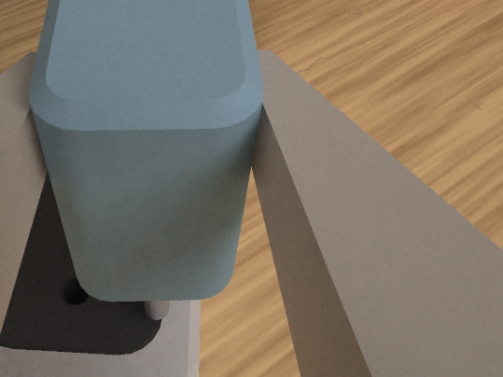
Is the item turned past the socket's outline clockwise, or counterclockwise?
counterclockwise
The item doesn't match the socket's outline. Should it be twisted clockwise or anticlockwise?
clockwise
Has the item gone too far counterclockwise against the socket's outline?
Yes
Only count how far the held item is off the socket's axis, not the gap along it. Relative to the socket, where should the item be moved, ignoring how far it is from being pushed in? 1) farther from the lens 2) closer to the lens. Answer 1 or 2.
1
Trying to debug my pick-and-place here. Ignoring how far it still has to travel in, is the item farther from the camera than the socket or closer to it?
Closer
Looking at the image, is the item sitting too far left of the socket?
No
